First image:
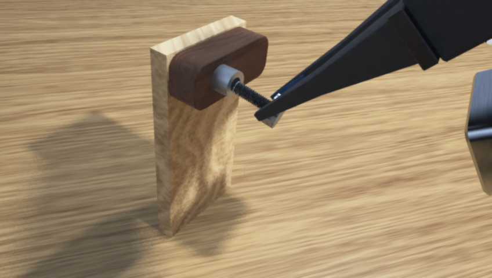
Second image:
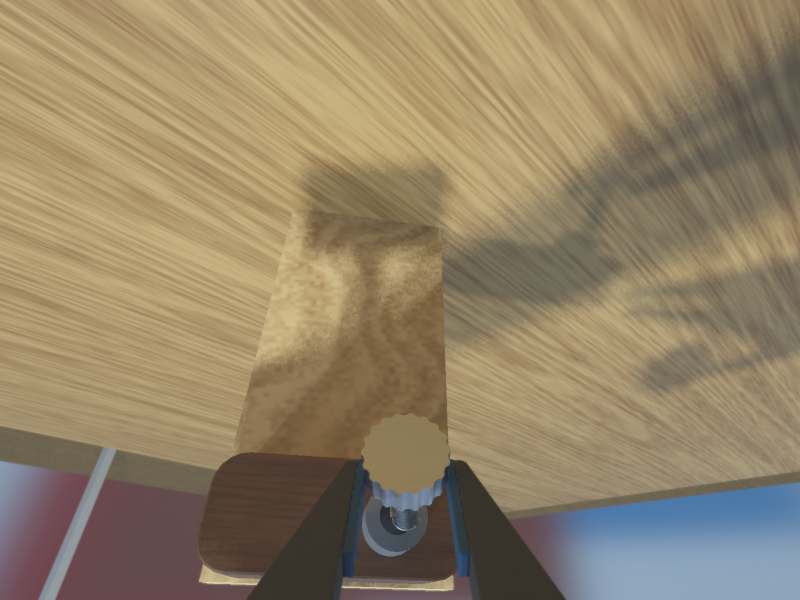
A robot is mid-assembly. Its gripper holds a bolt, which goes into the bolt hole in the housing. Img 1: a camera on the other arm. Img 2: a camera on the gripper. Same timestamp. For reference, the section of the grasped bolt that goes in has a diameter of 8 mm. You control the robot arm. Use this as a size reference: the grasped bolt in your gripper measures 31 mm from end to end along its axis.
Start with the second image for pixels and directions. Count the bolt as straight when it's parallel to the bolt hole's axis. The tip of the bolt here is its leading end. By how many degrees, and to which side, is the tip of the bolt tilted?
8.9° to the right
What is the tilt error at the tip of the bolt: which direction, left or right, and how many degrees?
Right, 8.9°
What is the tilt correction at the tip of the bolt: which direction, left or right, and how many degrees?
Left, 8.9°
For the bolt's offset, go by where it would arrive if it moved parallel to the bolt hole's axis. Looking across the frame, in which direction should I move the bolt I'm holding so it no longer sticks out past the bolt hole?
To the left.
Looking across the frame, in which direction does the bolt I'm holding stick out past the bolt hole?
To the right.
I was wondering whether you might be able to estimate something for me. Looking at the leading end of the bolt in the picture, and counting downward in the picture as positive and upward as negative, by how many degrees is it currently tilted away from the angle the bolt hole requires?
+14.9°
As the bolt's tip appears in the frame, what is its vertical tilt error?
Tip tilted down
